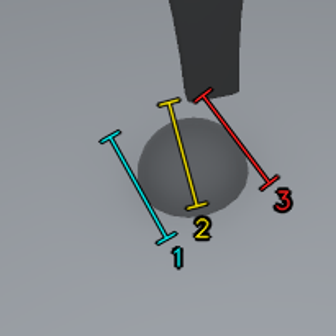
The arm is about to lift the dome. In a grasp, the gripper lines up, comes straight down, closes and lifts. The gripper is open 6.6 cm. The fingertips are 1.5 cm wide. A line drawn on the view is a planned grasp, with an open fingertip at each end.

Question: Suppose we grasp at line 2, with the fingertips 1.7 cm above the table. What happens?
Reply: It slips out of the fingers as they lift.
